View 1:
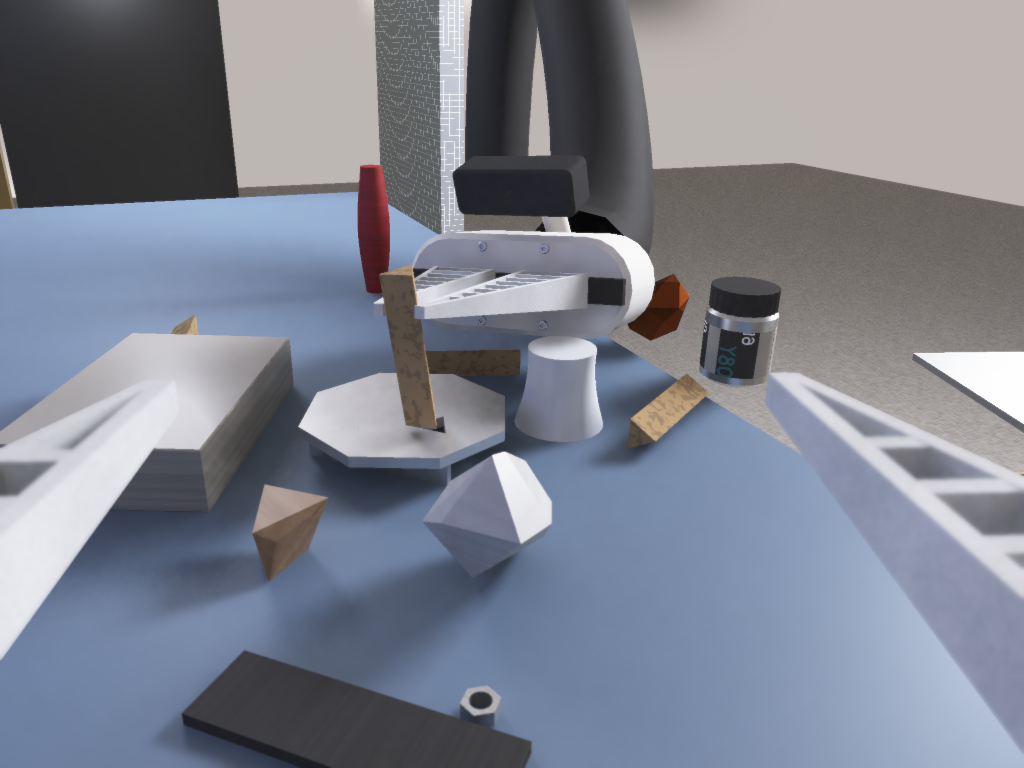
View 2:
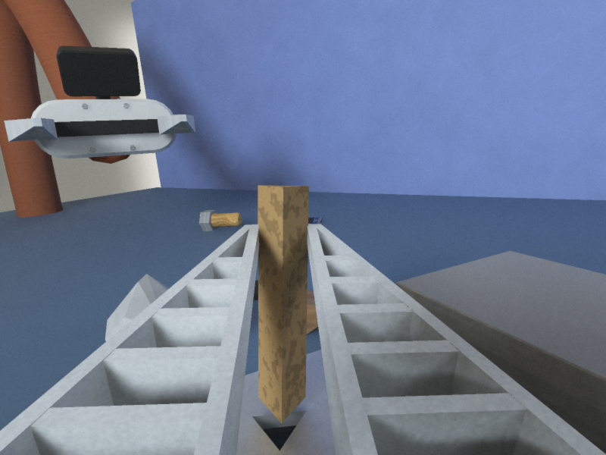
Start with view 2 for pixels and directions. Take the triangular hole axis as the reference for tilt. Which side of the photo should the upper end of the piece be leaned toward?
The left.
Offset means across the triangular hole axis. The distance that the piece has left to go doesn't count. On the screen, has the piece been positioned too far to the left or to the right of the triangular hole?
It has been positioned too far to the right.
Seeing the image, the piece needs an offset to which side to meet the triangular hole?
The left
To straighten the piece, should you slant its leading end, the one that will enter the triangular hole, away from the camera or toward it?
away
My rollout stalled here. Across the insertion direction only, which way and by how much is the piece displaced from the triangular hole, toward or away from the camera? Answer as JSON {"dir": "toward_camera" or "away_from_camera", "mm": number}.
{"dir": "away_from_camera", "mm": 4.4}
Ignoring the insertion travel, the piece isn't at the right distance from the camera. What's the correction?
Bring it closer to the camera.
